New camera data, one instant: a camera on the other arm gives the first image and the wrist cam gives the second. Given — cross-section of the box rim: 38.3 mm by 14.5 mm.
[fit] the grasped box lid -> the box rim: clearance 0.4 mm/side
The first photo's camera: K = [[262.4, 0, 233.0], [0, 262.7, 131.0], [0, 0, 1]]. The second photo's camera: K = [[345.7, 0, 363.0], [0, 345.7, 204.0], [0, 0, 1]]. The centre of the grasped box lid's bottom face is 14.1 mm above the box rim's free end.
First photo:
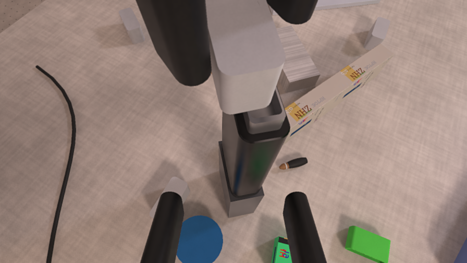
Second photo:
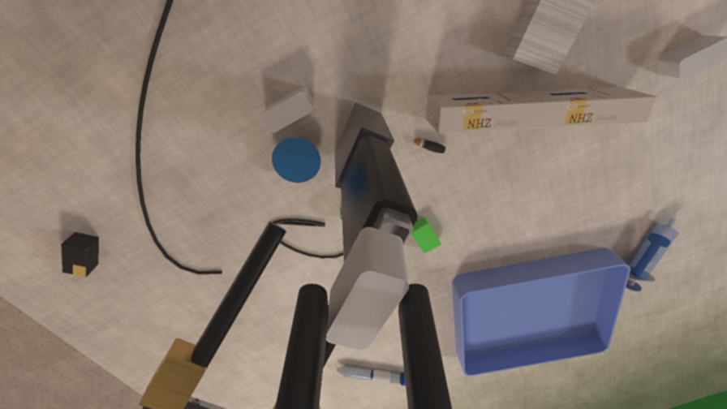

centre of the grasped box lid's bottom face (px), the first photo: (233, 60)
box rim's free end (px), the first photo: (256, 81)
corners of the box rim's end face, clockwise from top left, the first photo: (230, 49), (262, 45), (287, 118), (250, 124)
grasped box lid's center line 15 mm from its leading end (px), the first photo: (235, 30)
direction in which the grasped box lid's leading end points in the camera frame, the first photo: [-0.03, 0.35, 0.94]
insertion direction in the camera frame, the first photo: [-0.04, 0.45, 0.89]
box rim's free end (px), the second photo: (382, 254)
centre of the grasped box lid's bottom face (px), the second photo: (364, 267)
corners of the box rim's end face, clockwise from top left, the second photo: (385, 216), (415, 226), (378, 288), (351, 280)
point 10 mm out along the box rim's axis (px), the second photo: (384, 268)
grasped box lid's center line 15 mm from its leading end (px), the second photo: (364, 295)
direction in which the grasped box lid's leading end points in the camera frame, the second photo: [0.00, -0.56, 0.83]
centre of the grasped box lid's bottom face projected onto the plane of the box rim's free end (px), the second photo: (362, 247)
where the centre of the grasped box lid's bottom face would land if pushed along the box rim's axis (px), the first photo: (232, 84)
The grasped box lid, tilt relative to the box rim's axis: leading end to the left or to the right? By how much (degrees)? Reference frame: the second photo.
right, 5 degrees
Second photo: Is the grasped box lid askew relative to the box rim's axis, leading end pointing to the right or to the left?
right
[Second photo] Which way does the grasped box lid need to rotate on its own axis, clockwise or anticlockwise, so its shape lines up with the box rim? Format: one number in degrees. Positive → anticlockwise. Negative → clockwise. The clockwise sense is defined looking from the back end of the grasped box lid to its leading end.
-2
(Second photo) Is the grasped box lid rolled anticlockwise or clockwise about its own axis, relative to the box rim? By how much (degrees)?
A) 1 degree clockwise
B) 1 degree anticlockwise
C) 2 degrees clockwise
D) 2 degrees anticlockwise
D
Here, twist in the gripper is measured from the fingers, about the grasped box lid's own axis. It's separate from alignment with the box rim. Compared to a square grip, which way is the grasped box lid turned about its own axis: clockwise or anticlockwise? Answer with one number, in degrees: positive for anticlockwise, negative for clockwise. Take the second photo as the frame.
-22
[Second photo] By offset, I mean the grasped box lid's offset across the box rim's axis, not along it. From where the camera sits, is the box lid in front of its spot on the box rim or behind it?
in front
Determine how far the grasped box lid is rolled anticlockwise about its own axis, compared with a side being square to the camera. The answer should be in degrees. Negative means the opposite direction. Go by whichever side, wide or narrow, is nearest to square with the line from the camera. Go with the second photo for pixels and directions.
-23
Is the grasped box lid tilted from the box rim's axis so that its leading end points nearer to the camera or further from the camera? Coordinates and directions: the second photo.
nearer
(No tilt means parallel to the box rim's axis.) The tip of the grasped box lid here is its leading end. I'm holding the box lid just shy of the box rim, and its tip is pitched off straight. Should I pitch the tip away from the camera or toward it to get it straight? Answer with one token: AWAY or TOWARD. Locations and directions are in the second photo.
AWAY
